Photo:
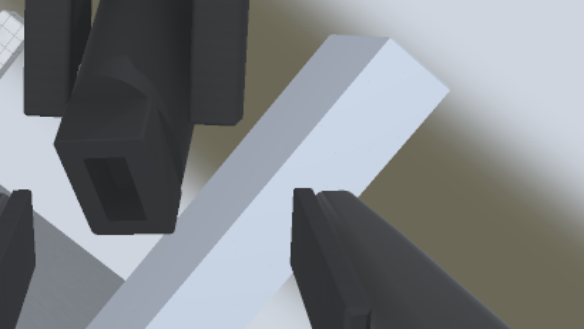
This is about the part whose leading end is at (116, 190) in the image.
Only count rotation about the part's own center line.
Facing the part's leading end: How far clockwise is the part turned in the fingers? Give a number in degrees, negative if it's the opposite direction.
-8
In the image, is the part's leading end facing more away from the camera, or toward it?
toward
